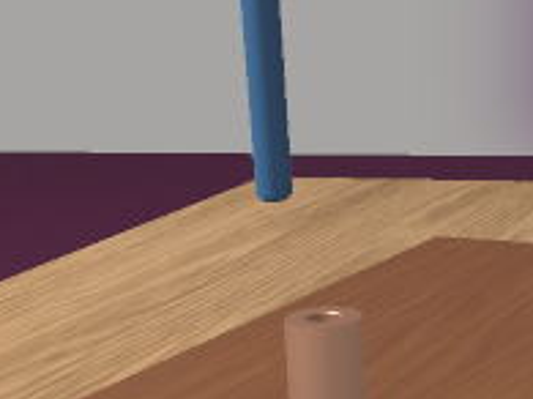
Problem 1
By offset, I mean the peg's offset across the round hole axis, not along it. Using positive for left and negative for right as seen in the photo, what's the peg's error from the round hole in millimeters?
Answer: +7.1 mm
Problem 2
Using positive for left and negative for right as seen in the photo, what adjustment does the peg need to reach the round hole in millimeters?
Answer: -7.1 mm
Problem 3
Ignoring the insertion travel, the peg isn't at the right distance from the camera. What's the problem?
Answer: It's too close to the camera.
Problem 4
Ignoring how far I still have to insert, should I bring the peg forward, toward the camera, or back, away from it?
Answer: I should bring it back.
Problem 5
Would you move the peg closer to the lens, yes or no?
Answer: No
